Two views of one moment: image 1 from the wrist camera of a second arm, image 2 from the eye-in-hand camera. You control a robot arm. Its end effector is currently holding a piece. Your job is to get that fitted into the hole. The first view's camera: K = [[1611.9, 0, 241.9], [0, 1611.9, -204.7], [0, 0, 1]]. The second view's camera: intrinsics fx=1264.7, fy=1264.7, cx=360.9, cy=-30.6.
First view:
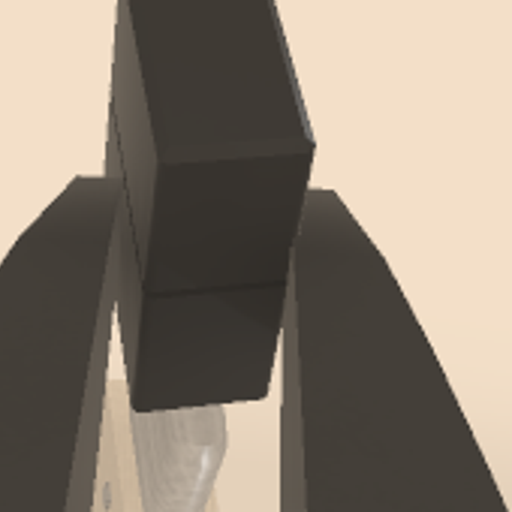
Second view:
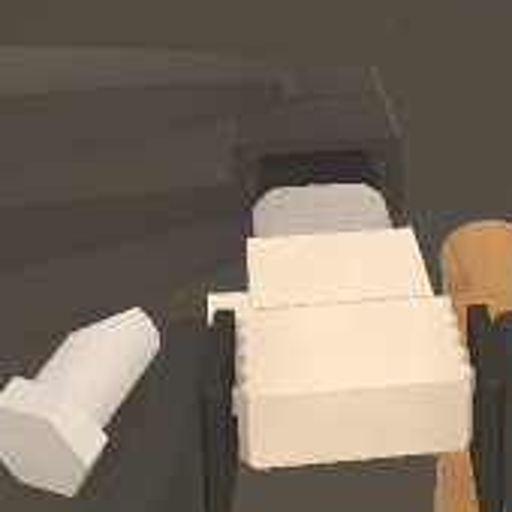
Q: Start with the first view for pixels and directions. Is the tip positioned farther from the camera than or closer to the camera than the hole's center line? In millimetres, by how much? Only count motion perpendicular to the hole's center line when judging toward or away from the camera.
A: Closer, 0.2 mm

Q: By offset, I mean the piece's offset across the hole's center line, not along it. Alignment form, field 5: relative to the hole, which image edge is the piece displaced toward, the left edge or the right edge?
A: Right edge

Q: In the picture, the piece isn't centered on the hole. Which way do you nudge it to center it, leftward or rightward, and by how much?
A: Leftward, 2.1 mm

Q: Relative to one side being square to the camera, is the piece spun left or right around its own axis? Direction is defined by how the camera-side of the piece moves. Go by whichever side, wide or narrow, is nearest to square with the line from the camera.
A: Right

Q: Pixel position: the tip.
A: x=192, y=375

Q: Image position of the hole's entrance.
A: x=180, y=296

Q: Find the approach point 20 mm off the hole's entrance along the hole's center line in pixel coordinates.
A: x=164, y=416

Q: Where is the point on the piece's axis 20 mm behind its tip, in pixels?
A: x=157, y=483

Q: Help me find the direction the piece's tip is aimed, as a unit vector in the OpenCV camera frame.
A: [0.20, -0.78, -0.59]

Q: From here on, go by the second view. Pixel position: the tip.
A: x=317, y=203

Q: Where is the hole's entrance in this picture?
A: x=317, y=181

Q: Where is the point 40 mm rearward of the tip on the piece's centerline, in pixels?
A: x=355, y=399

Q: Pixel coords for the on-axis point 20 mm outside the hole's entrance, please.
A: x=329, y=243

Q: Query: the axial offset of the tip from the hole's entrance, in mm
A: 12.0 mm

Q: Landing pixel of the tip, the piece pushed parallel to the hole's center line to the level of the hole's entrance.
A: x=311, y=168

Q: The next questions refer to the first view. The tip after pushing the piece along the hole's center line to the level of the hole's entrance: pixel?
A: x=202, y=301
